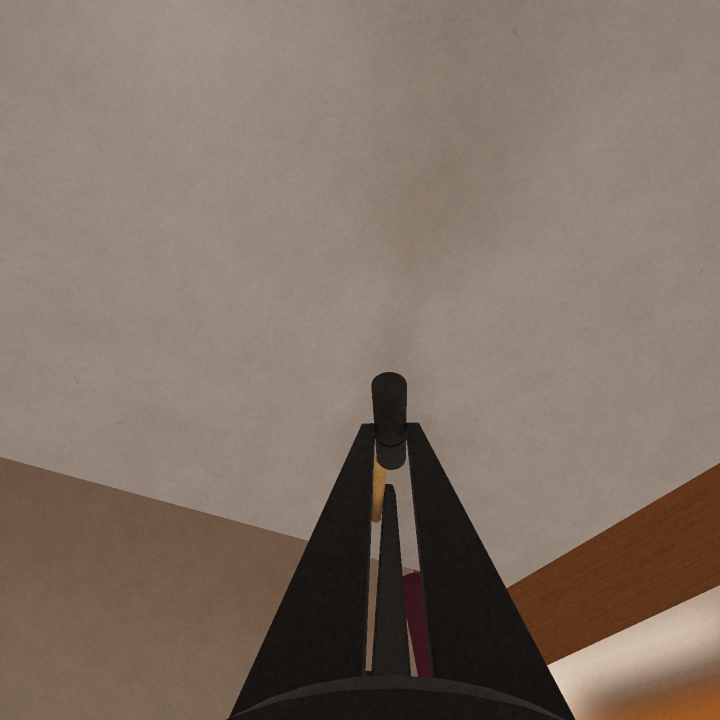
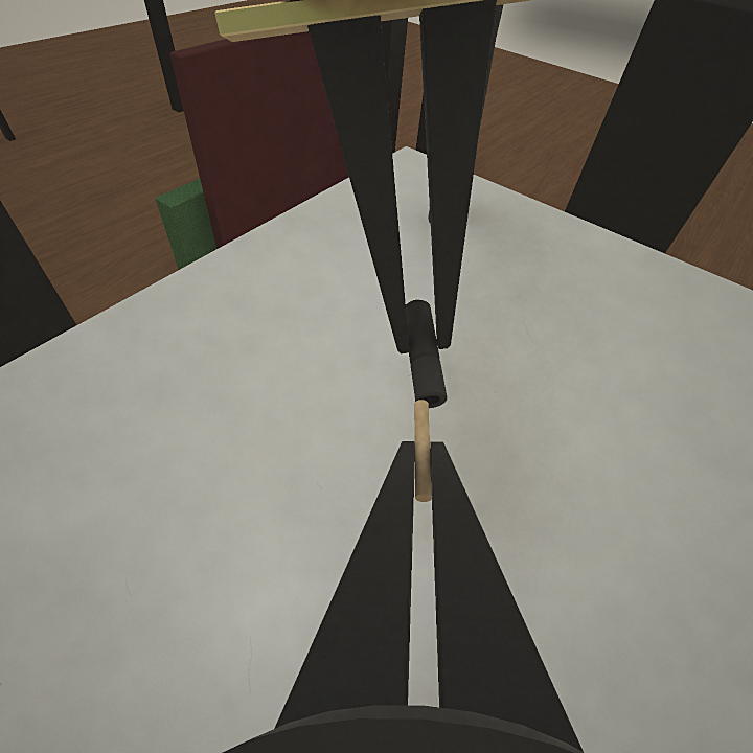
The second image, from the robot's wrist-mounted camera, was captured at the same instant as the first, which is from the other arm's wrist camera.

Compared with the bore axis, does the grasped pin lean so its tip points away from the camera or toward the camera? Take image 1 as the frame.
away

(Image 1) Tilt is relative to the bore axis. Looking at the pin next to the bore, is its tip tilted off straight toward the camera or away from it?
Its tip is tilted off away from the camera.

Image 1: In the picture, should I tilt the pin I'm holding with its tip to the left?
Yes

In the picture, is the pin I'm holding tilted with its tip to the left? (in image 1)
No

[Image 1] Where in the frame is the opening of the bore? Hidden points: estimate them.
(391, 457)

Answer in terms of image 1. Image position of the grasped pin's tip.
(381, 459)

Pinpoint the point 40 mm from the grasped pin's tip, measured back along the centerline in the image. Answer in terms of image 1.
(375, 516)

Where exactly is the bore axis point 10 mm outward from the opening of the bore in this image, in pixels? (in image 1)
(391, 469)

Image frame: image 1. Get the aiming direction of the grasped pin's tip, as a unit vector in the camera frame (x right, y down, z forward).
[0.04, -0.83, -0.56]

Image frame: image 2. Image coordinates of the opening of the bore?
(431, 401)

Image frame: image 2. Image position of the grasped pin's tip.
(421, 404)

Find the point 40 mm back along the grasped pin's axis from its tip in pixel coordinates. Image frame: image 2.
(423, 495)

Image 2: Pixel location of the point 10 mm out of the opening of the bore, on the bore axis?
(435, 423)

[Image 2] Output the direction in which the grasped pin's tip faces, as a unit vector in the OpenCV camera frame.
[0.05, -0.73, 0.68]

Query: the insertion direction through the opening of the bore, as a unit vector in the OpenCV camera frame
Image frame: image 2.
[-0.08, -0.84, 0.53]

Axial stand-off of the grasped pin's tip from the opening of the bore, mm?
1.0 mm

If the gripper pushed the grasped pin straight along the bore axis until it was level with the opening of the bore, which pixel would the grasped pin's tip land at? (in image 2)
(420, 402)

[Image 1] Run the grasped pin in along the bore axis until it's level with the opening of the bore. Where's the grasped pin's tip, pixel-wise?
(381, 457)
